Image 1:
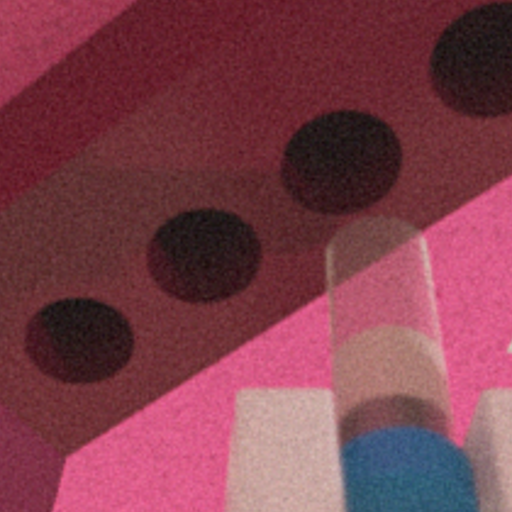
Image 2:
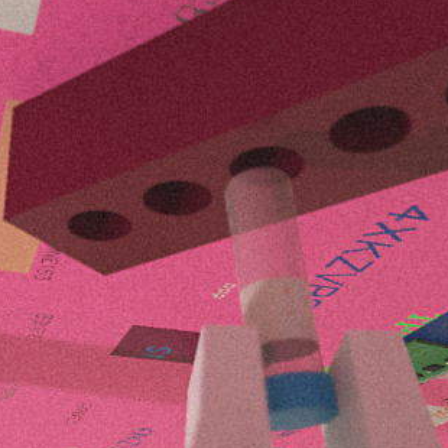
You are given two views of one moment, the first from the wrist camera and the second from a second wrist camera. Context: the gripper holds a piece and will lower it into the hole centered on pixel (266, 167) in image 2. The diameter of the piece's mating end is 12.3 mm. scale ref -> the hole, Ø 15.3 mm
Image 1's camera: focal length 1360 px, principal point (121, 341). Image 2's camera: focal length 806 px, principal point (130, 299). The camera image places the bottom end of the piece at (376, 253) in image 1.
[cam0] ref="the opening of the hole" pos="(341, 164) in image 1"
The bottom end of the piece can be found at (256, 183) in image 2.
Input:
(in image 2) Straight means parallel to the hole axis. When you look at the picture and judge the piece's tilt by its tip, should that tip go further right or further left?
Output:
The tip should go further right.

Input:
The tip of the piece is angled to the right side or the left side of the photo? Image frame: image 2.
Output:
It is angled to the left side.

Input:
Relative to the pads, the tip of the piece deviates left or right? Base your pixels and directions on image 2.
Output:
Left

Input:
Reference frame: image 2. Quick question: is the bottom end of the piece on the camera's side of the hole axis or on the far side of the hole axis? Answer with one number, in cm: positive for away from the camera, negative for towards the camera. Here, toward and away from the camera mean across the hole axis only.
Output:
-0.83

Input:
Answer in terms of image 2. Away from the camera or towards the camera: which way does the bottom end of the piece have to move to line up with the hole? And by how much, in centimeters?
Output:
0.83 cm away

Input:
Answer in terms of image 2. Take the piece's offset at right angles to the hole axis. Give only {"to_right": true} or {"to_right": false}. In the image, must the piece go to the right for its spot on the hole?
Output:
{"to_right": true}

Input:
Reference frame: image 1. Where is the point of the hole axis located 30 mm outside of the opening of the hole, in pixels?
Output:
(376, 307)

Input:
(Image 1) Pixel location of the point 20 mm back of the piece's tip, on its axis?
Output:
(386, 355)

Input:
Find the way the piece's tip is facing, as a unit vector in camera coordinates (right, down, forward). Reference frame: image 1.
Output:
[0.09, -0.62, 0.78]

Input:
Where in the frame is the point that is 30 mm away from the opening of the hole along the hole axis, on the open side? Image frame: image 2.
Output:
(274, 303)

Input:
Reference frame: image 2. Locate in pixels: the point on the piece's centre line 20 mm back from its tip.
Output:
(272, 278)

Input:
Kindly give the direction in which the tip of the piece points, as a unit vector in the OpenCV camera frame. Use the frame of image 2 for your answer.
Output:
[-0.08, -0.91, 0.40]

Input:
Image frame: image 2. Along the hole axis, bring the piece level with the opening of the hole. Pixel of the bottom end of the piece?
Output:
(254, 145)

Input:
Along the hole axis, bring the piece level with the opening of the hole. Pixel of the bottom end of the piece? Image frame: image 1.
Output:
(366, 215)

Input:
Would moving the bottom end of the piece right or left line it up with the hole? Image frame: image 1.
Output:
Left

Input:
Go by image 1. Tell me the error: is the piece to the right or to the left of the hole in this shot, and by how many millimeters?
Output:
To the right, 1.4 millimeters
